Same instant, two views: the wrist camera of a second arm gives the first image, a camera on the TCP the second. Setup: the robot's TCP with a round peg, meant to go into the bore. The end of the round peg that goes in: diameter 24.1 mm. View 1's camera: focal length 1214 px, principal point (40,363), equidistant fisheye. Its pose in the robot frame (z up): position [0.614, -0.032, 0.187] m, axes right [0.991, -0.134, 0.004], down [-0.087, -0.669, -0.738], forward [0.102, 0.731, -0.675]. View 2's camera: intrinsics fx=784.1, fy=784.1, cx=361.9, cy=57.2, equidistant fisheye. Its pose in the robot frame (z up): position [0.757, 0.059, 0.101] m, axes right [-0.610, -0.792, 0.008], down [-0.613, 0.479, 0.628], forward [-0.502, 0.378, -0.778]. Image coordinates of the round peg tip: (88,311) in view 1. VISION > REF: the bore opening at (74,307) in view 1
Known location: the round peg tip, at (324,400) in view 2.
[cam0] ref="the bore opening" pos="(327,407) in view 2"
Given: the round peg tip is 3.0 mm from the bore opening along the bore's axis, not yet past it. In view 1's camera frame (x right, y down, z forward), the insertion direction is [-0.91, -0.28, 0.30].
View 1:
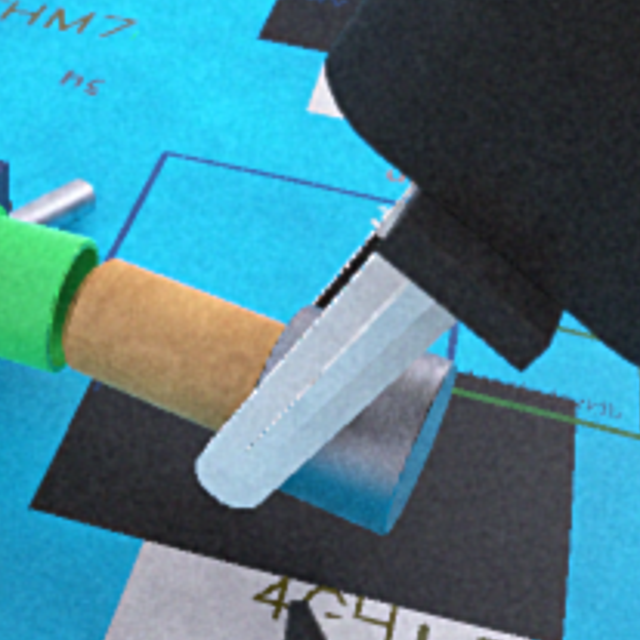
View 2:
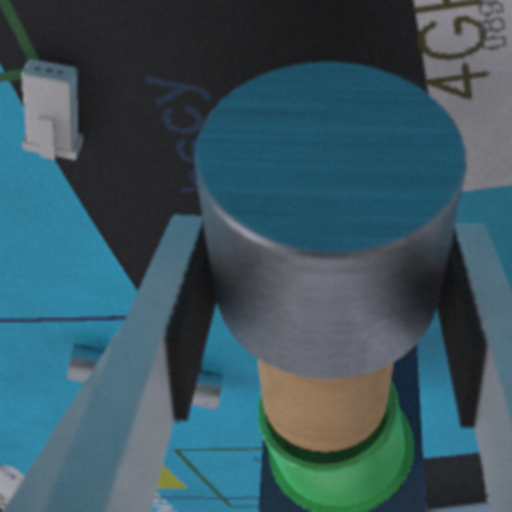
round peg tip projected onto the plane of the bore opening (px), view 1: (74,307)

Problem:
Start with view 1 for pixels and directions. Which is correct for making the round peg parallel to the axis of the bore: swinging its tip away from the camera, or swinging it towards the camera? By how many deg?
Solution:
towards, 6 degrees

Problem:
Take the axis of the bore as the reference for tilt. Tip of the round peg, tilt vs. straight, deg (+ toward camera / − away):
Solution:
-6°

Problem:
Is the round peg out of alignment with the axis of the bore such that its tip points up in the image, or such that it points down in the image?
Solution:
up

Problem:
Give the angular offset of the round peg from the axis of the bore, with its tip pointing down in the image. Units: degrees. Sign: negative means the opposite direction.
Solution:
-6

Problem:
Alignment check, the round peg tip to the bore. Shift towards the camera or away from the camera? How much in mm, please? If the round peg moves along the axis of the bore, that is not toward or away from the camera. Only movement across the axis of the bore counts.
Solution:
towards, 0.1 mm
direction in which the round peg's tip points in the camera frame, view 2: [-0.05, 0.78, 0.63]
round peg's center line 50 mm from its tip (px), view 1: (316,405)
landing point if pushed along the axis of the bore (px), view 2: (326,406)
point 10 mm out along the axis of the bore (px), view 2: (319,385)
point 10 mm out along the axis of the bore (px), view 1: (120,320)
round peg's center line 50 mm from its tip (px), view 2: (328,249)
